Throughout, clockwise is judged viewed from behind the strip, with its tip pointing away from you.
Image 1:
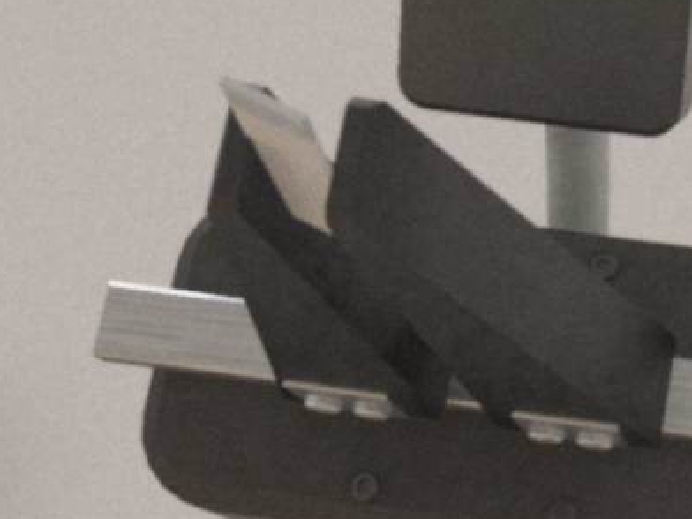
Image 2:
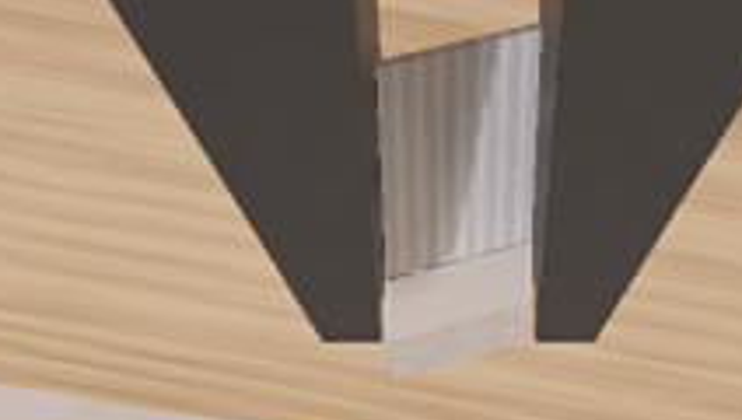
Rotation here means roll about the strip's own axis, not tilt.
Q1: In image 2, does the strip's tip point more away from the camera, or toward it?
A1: away

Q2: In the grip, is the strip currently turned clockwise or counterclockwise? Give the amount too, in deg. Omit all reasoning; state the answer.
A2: 20° counterclockwise

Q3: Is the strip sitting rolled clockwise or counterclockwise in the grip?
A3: counterclockwise
